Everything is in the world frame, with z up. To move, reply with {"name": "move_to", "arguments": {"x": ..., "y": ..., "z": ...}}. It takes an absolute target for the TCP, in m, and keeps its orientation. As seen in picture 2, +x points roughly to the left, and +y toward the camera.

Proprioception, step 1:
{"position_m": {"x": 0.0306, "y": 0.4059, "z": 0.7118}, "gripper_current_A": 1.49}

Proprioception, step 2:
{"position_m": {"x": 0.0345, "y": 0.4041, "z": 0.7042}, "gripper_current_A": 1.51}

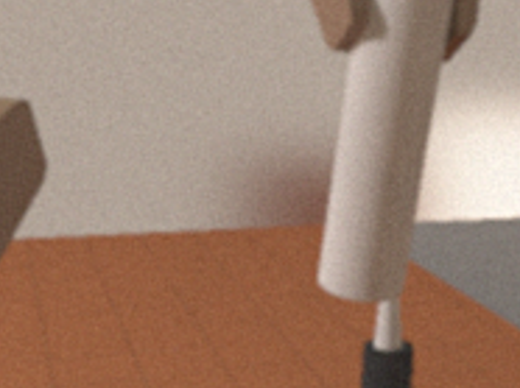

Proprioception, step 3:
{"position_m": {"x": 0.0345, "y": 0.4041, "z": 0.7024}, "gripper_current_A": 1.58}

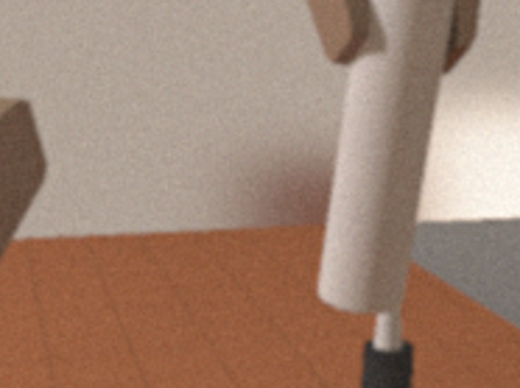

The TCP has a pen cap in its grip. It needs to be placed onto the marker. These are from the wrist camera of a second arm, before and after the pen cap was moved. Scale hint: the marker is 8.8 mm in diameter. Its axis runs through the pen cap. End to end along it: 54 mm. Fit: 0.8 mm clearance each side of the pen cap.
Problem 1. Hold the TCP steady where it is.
{"name": "move_to", "arguments": {"x": 0.0345, "y": 0.4041, "z": 0.7024}}

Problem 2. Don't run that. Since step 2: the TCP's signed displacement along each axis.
{"x": 0.0000, "y": 0.0000, "z": -0.0018}
